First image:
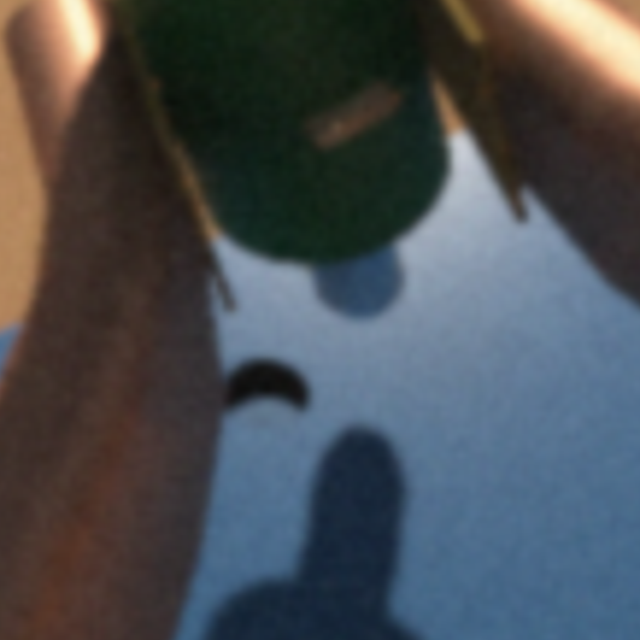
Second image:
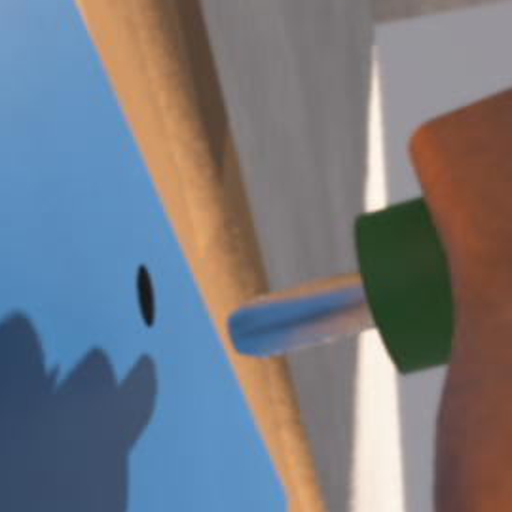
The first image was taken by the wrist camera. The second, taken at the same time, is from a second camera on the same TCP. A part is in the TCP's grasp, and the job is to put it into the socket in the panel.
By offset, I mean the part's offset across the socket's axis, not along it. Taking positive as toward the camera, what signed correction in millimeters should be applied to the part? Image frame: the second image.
+6.1 mm
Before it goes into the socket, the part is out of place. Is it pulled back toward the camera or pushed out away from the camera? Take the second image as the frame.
Pushed out
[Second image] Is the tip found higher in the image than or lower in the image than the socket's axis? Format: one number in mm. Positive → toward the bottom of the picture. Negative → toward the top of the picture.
4.9
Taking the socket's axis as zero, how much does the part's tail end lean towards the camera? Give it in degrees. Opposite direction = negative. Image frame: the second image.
6
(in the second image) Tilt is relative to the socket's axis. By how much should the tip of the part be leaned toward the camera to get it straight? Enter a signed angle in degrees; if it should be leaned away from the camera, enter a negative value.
6°
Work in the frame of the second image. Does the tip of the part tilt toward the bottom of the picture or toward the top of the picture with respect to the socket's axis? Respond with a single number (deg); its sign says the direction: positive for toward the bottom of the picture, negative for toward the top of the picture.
8
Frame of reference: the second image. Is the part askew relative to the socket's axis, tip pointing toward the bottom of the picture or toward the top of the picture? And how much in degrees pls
down, 8°
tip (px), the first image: (364, 297)
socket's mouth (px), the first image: (265, 393)
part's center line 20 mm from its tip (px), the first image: (306, 121)
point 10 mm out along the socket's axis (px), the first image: (260, 312)
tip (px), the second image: (234, 335)
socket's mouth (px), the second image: (146, 295)
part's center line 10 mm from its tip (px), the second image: (331, 308)
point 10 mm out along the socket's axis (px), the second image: (248, 282)
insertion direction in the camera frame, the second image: [-0.94, 0.12, 0.33]
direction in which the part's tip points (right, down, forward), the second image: [-0.87, 0.26, 0.42]
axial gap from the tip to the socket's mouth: 6.9 mm
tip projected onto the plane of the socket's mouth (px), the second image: (167, 342)
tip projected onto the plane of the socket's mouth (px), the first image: (364, 353)
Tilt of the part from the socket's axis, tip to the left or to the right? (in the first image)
right
